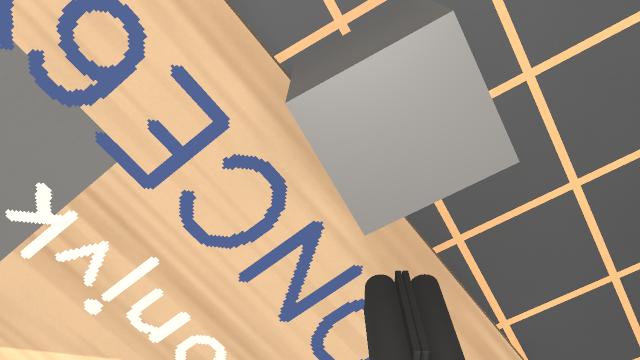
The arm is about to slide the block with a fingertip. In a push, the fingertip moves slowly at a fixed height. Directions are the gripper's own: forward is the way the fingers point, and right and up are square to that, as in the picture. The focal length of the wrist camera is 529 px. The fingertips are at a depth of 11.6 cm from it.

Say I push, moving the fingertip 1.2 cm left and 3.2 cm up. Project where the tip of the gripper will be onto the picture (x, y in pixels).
(346, 161)

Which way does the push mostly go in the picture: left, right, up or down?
up

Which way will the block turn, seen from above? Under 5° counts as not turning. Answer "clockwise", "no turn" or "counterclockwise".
clockwise

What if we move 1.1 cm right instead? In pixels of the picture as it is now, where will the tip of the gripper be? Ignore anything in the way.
(451, 295)

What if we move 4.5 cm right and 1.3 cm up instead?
(617, 241)
